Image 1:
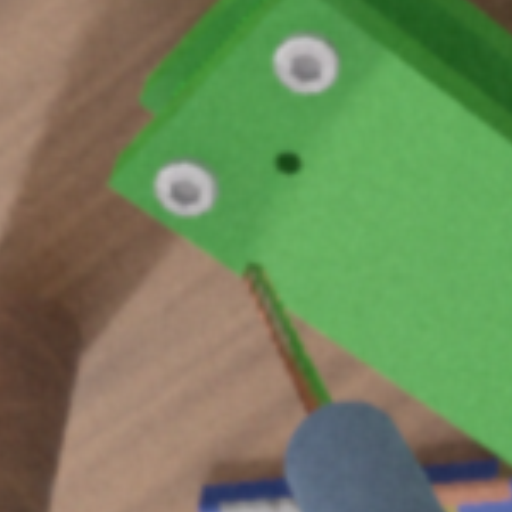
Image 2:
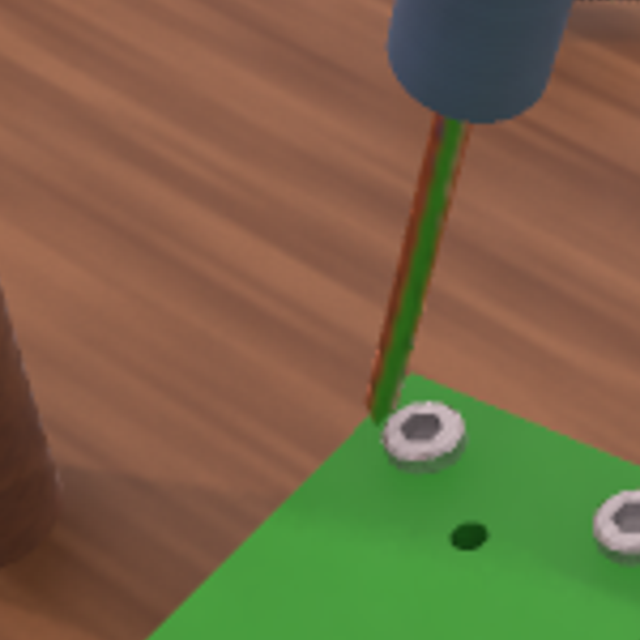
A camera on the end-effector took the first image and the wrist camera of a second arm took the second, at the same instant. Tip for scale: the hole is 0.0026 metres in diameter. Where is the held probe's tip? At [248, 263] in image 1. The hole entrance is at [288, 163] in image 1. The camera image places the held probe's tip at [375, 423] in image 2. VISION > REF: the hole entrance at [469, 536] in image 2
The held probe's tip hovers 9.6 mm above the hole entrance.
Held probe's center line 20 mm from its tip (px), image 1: [289, 345]
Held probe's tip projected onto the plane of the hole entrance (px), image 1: [263, 201]

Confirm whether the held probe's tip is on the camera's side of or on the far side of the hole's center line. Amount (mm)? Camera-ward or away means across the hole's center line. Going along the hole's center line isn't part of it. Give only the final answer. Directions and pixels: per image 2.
3.1 mm to the far side

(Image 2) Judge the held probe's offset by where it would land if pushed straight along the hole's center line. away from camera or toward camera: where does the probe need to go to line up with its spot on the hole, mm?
toward camera, 3.1 mm
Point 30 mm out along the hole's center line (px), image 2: [386, 203]

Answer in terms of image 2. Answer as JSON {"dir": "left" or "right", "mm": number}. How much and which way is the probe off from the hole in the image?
{"dir": "left", "mm": 4.1}

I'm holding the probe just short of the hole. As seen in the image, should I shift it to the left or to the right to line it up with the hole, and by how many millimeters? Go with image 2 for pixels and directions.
To the right, 4.1 mm

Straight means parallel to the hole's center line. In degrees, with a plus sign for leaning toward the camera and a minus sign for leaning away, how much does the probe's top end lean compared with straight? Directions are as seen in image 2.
+20.4°

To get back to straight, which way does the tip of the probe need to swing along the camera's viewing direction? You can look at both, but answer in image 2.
Toward the camera
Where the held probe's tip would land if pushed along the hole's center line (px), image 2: [402, 519]

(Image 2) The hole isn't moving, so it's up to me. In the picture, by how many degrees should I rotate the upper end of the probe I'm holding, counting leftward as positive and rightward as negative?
13.9°

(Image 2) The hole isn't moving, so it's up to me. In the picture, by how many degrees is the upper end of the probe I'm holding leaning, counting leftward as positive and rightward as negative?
-13.9°
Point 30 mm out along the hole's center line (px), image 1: [242, 372]

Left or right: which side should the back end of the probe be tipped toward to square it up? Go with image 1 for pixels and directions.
Left

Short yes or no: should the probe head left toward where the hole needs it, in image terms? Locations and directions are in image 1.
No

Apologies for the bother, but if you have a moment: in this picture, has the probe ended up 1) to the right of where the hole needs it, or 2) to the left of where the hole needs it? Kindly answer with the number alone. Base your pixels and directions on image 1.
2
